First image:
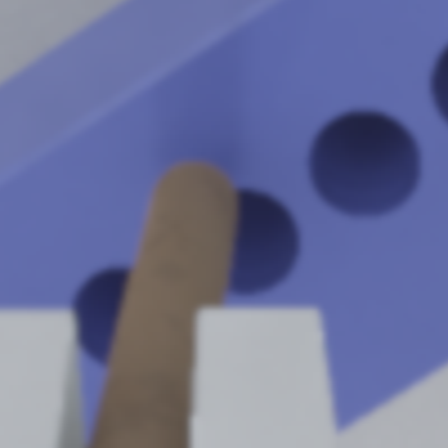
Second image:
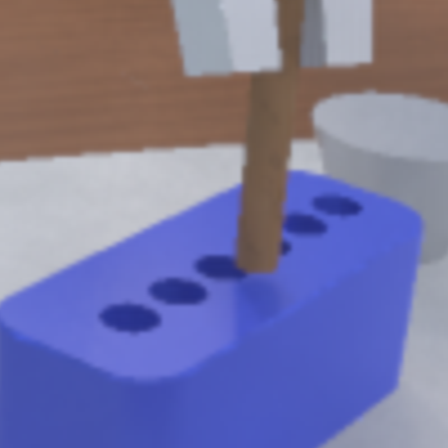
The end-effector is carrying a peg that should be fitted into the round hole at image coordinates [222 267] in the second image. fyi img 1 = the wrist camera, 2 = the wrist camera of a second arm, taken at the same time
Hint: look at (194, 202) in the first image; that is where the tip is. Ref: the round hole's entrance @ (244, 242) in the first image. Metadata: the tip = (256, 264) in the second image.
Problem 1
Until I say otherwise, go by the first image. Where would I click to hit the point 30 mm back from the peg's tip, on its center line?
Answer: (160, 374)
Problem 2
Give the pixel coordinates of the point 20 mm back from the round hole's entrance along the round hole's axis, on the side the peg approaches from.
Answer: (230, 351)
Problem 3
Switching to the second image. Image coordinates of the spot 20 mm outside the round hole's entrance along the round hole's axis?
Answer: (231, 166)
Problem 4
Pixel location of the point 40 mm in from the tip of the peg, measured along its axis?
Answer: (276, 51)
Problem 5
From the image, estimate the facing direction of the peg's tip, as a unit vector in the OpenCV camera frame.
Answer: [0.00, 0.84, 0.54]
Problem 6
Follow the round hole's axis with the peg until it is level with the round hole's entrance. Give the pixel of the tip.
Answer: (254, 278)
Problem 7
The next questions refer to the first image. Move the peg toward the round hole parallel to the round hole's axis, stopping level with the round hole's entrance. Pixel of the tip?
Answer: (197, 189)
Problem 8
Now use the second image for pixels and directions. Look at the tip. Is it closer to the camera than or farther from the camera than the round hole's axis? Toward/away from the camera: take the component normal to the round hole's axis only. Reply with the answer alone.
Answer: closer
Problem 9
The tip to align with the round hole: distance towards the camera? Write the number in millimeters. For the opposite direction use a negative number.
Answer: -3
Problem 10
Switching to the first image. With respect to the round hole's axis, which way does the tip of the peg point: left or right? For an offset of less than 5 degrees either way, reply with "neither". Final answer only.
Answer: neither
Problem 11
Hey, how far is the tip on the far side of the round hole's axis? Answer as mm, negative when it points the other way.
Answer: -4
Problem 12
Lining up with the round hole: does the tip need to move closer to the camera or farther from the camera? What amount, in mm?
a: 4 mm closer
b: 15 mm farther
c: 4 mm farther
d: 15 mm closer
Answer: c
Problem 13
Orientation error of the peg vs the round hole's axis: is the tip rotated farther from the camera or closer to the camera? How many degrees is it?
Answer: 0 degrees
